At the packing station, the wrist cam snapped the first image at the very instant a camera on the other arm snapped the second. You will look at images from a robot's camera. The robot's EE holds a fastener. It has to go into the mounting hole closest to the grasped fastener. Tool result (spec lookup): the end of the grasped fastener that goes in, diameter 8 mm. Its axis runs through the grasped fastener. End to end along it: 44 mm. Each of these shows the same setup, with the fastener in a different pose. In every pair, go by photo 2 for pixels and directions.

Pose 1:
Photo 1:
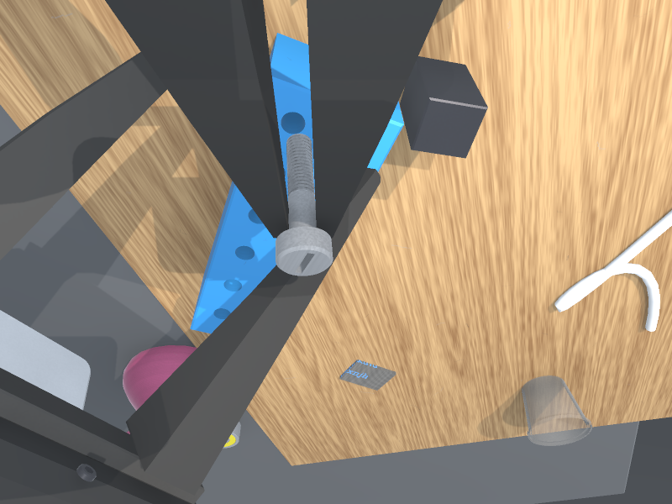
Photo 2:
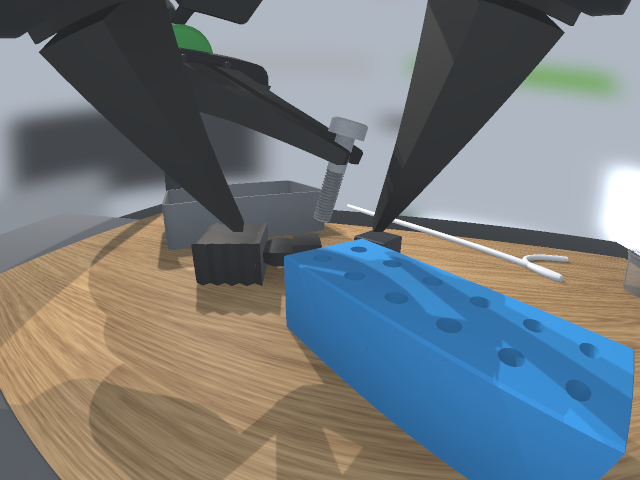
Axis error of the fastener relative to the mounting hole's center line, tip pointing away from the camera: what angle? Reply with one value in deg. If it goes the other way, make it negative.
+5

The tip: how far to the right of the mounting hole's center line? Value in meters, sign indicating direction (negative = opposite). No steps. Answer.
-0.0007
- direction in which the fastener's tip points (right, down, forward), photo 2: [-0.26, 0.88, 0.39]
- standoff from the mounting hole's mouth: 0.0170 m

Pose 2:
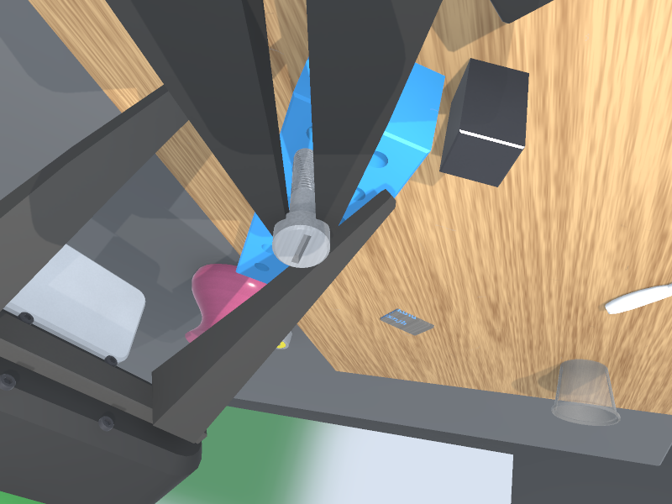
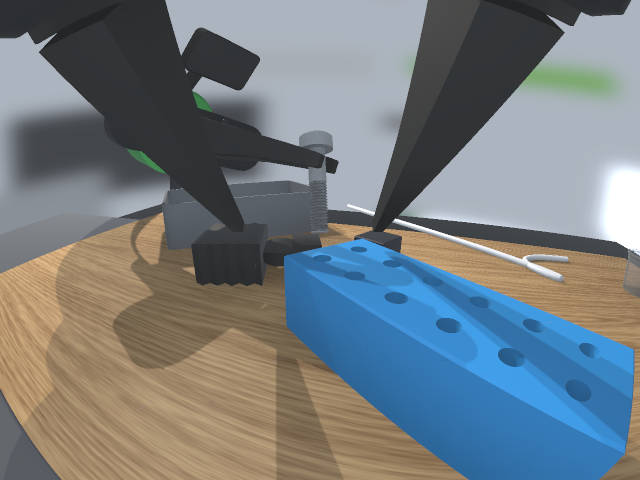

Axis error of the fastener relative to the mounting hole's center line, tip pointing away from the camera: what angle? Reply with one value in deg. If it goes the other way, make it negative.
-21

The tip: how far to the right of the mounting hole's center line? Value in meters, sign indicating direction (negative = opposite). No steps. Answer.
-0.0013
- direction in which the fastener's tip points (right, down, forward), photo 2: [0.04, 1.00, -0.05]
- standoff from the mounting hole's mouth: 0.0119 m

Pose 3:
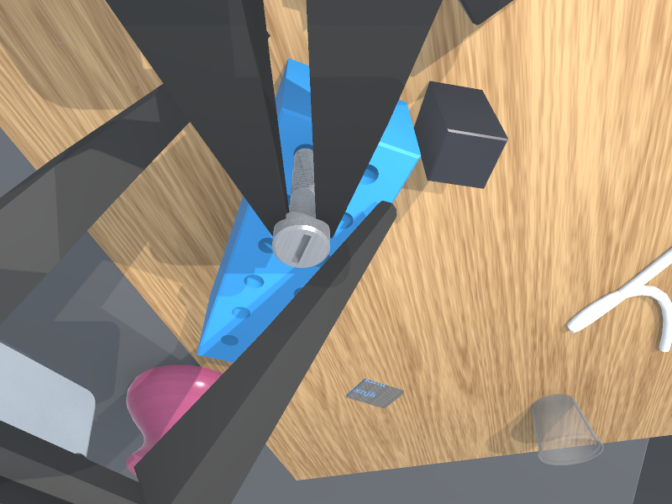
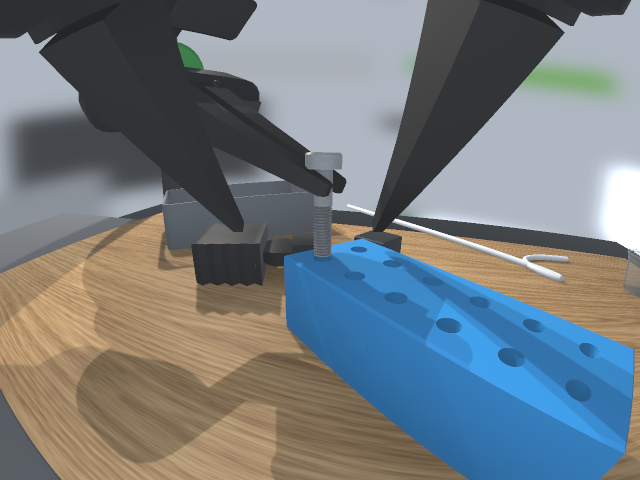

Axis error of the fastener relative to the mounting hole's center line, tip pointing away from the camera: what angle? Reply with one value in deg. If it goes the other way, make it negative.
0

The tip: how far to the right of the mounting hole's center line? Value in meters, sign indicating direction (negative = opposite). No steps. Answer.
0.0000
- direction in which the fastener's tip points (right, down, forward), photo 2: [-0.01, 0.95, 0.31]
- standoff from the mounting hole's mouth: 0.0019 m
